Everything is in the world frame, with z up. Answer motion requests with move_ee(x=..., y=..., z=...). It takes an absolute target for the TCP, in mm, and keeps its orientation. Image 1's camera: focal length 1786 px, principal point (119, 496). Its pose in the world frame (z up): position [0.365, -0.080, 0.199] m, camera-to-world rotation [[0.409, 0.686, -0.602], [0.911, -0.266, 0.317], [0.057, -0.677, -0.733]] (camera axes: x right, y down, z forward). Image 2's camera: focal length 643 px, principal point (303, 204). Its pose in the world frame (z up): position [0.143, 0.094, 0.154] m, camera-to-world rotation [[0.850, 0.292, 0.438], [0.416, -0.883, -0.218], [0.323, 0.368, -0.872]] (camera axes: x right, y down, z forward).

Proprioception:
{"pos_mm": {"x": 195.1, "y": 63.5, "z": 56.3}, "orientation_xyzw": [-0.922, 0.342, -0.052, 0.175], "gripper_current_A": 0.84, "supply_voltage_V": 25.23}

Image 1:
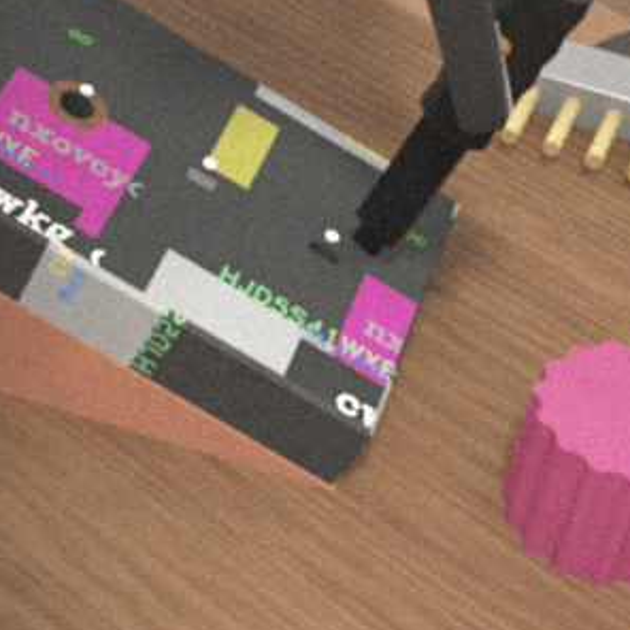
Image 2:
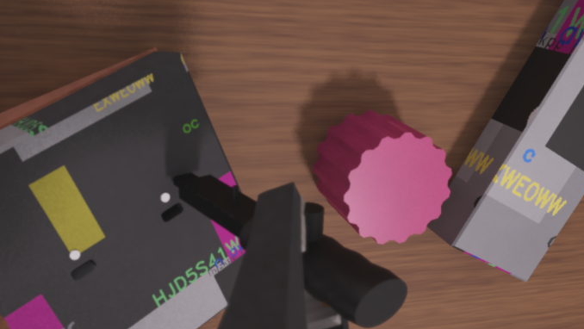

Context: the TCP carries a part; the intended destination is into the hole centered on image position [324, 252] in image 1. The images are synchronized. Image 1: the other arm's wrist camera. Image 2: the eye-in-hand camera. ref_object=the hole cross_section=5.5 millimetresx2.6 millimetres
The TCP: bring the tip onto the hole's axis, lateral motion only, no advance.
move_ee(x=195.7, y=55.8, z=58.1)
